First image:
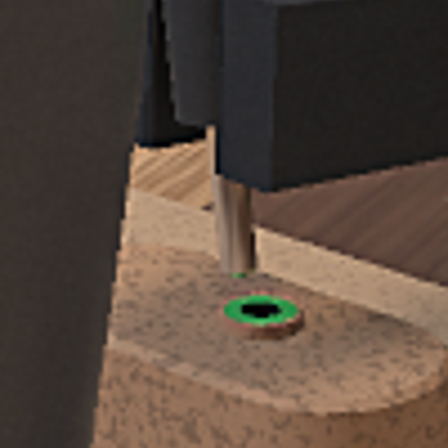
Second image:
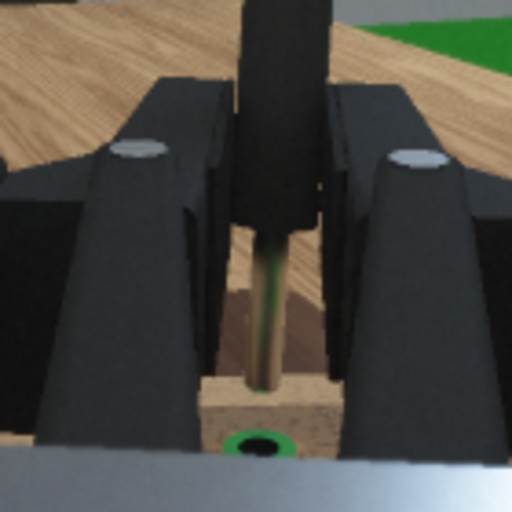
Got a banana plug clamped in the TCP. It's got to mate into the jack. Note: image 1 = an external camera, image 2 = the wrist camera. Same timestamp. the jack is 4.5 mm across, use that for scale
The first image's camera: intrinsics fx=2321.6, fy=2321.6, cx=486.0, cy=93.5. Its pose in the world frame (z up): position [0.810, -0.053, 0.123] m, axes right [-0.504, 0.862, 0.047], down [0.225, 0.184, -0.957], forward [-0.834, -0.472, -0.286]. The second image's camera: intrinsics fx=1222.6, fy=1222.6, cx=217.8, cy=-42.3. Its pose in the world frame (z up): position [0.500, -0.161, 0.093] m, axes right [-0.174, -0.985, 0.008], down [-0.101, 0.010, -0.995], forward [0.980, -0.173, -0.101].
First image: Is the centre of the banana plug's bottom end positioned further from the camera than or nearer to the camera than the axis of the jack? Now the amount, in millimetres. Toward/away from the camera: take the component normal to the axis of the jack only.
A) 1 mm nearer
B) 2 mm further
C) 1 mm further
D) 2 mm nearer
D

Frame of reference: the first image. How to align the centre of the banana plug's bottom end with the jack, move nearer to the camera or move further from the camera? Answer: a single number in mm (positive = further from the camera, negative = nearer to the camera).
2

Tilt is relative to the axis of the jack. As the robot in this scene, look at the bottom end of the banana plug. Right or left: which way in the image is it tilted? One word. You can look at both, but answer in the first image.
right

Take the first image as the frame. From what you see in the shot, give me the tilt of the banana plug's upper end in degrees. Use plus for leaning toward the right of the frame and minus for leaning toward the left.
-6°

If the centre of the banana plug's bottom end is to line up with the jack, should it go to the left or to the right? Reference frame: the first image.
right

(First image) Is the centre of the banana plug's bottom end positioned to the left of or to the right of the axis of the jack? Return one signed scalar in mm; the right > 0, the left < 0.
-2
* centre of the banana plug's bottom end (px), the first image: [239, 272]
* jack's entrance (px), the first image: [260, 310]
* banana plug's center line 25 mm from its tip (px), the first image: [215, 46]
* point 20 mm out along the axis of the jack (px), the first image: [264, 132]
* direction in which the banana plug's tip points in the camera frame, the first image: [0.06, 0.95, 0.32]
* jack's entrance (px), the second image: [259, 448]
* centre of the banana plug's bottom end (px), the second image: [261, 389]
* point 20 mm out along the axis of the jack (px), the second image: [261, 264]
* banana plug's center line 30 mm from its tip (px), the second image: [280, 111]
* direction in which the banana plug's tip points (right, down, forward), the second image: [-0.07, 1.00, 0.00]
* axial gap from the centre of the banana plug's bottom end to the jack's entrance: 5 mm
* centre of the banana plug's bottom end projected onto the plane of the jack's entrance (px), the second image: [260, 434]
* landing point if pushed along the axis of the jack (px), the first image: [238, 316]
